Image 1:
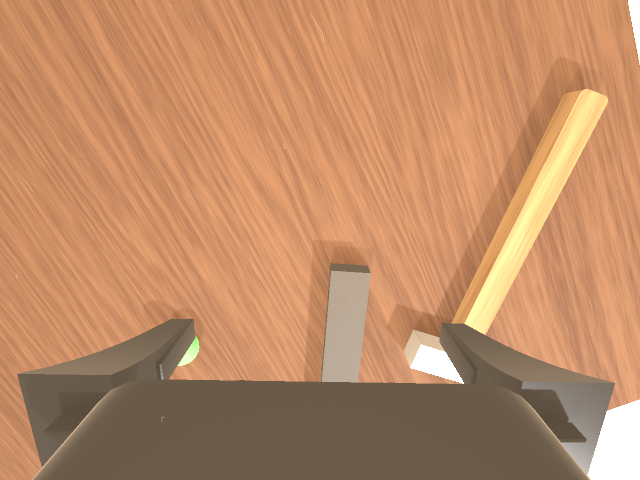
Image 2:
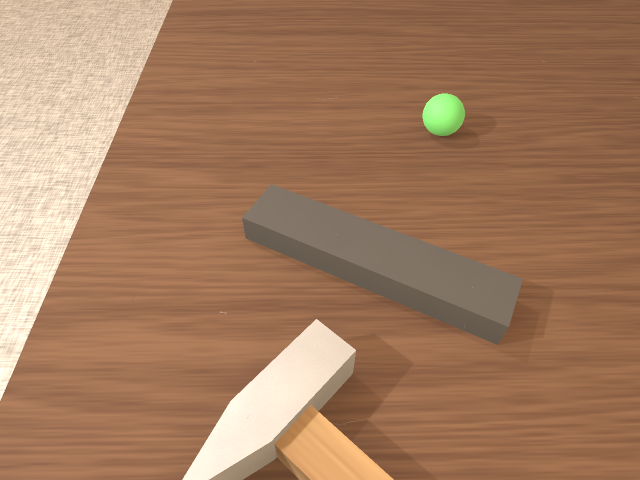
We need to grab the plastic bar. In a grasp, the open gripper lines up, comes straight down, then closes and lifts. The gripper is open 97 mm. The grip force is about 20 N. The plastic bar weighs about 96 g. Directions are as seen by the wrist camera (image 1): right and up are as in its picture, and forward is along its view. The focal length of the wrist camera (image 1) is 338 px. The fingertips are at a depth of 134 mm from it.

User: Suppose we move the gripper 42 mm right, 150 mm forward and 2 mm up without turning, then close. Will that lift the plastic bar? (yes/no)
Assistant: no

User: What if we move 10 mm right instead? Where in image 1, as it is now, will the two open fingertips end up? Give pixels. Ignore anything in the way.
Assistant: (220, 328) and (465, 332)

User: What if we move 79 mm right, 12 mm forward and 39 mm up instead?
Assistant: (389, 230) and (614, 234)

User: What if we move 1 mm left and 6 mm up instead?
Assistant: (193, 313) and (438, 317)

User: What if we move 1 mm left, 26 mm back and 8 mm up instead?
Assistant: (161, 323) and (466, 327)

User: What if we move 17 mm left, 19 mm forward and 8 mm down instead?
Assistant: (172, 334) and (386, 337)

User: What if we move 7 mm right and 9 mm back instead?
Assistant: (204, 334) and (467, 338)

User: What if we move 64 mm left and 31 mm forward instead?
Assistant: (87, 311) and (286, 314)

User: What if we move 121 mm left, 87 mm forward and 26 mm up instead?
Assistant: (59, 253) and (208, 255)
